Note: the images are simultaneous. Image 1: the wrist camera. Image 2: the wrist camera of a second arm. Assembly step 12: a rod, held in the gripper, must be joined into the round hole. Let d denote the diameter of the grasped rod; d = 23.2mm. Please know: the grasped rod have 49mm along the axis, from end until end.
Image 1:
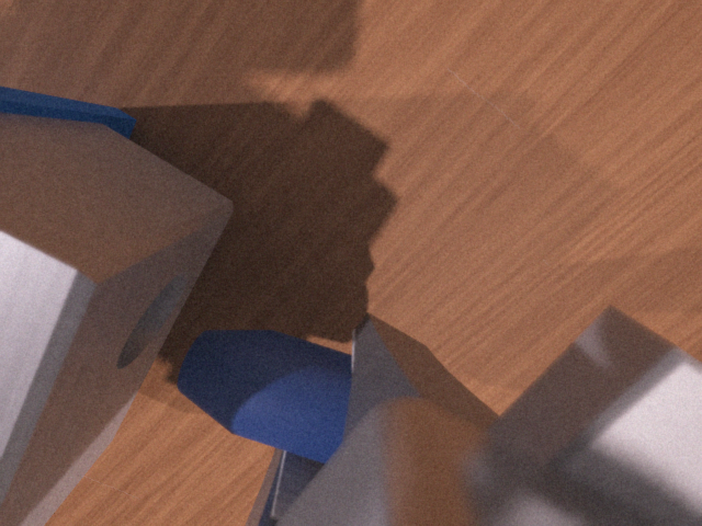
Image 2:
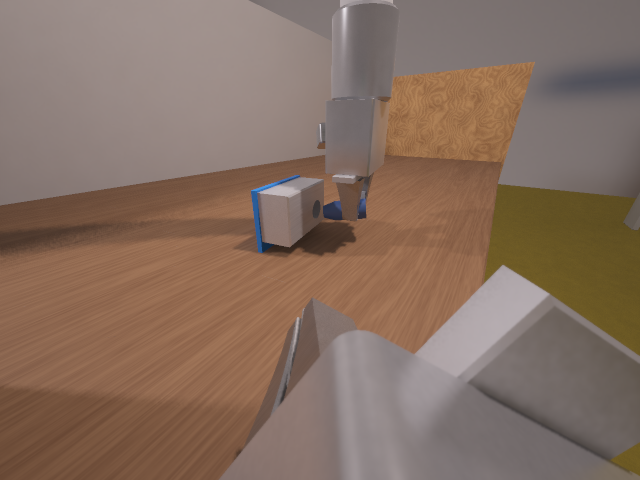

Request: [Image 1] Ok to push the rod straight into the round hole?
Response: No. Tilt the rod's tail end 8° down in the image and 16° farther from the camera, pivoting on its tip. Move the rod 4.1 mm up in the image and 2.9 mm closer to the camera. Then push it straight in.
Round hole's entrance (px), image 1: (155, 318)
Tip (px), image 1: (196, 360)
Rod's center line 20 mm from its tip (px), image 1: (279, 387)
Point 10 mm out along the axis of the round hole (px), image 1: (198, 339)
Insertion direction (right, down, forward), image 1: [-0.84, -0.50, -0.18]
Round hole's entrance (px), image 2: (316, 209)
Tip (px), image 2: (323, 211)
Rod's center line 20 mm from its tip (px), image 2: (340, 210)
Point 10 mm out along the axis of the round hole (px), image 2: (324, 210)
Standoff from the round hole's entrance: 11.8 mm
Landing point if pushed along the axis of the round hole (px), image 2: (314, 210)
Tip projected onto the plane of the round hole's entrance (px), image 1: (146, 336)
